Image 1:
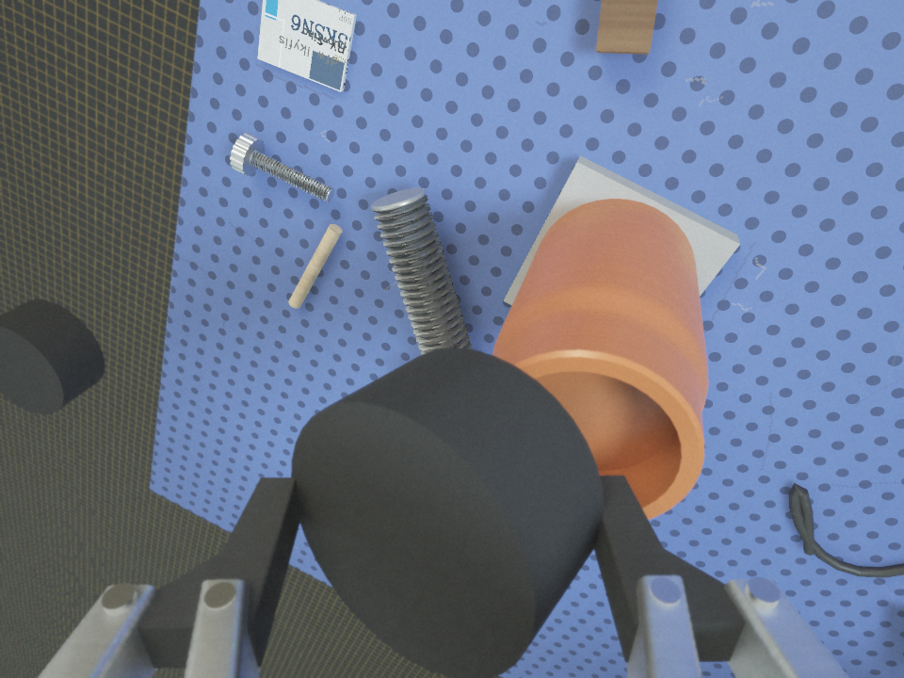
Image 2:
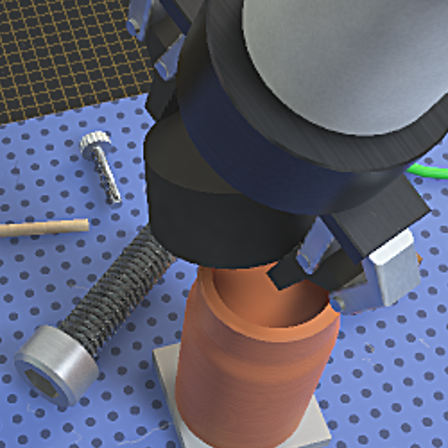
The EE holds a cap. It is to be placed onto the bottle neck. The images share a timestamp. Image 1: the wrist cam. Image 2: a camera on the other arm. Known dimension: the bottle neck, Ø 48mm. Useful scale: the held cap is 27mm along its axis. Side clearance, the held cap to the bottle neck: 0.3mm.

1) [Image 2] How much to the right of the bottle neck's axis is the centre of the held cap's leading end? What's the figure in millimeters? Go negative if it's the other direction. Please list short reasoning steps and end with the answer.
Leading end at (233, 216), bottle neck at (273, 273)
Gap along the axis ≈ 10.8 mm
Pushed straight on, it lands at (230, 235)
Its miss has a component of 51.3 px left
Scale that way ≈ 3.14 px/mm
Offset = 51.3 / 3.14 = 16.3 mm
Answer: -16.3

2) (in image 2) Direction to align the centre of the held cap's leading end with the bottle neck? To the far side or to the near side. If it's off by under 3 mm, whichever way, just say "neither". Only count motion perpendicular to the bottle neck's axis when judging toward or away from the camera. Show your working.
Image 2: leading end at (233, 216), bottle neck at (273, 273)
Image 1: leading end at (480, 469), bottle neck at (582, 448)
Let g be the gap along the axis, d the offset away from image 2's camera, and s the offset to the right in image 2
s ≈ -16.3 mm
In image 2 it looks 14.3 mm out along the axis: 0.55 g + 0.84 d + 0.04 s = 14.3
In image 1 it looks 8.2 mm out along the axis: 0.65 g - 0.6 d - 0.47 s = 8.2
Solving: g = 10.8 mm, d = 10.8 mm
Answer: Near side

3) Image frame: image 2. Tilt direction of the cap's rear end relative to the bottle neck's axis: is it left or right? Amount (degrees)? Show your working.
Leading end at (233, 216)
10 mm back along its center line: (233, 189)
If it were straight, that would be at (237, 197)
The difference has a component of 5.7 px left
At about 3.28 px/mm, that's 5.7 / 3.28 = 1.7 mm
Its rear end leans asin(1.7 / 10) = 10° that way, so its leading end points right
Answer: Left, 10°

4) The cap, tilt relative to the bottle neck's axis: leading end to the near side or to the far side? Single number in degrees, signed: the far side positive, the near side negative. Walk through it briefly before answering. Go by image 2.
If it were straight, the cap would be seen about 36° from end-on
It's seen about 54° from end-on
Its rear end leans 54 - 36 = 18° to the far side, so its leading end points to the near side
Answer: -18
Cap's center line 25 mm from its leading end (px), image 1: (404, 538)
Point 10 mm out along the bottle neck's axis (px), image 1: (577, 481)
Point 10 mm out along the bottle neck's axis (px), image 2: (278, 256)
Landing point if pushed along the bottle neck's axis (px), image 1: (492, 436)

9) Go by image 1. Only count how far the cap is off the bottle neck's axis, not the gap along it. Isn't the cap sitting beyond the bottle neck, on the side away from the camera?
Yes

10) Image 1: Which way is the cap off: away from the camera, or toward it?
away

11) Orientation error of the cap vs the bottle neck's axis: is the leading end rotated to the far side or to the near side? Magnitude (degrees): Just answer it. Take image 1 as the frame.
Far side, 5°

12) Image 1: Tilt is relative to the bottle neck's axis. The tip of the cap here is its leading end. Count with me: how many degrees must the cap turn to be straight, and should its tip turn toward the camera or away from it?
5 degrees, toward the camera.
